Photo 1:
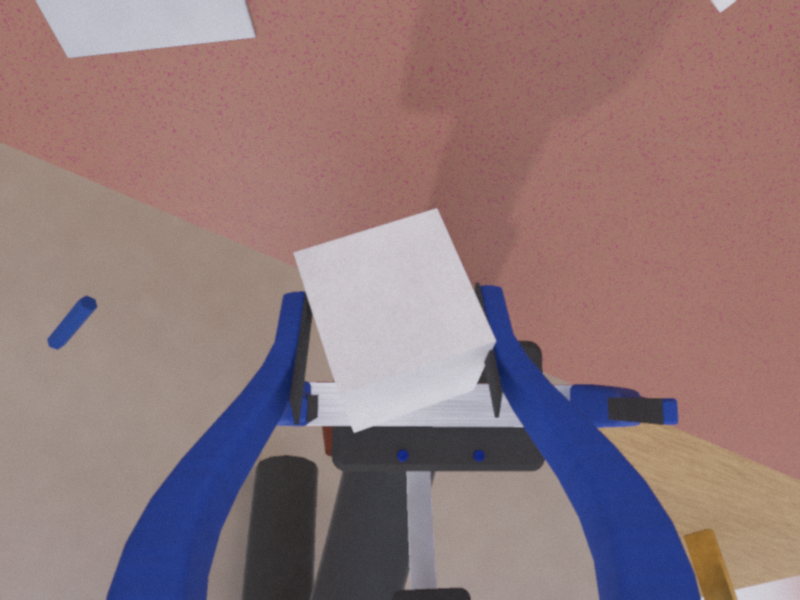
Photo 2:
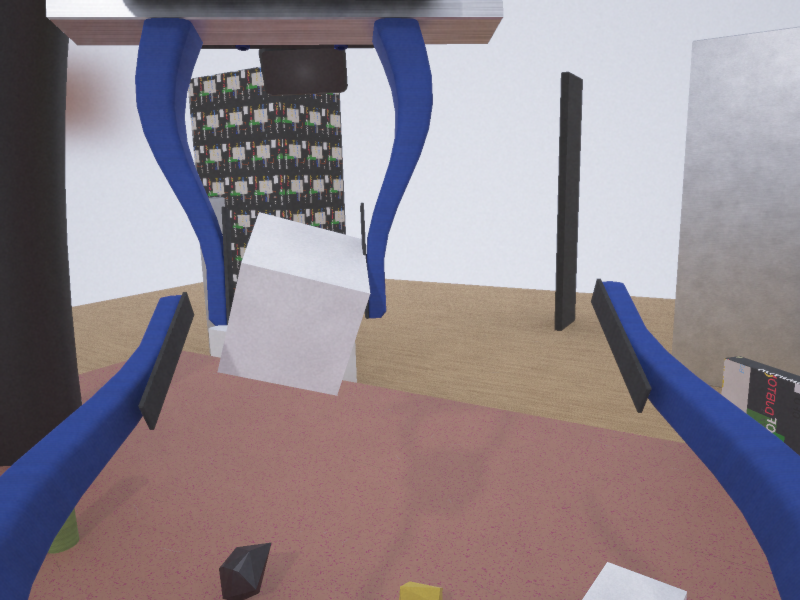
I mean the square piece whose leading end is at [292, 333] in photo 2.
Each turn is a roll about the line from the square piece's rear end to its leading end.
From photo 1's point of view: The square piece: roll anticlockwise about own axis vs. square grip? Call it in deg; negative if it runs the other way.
18
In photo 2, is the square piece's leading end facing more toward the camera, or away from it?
toward
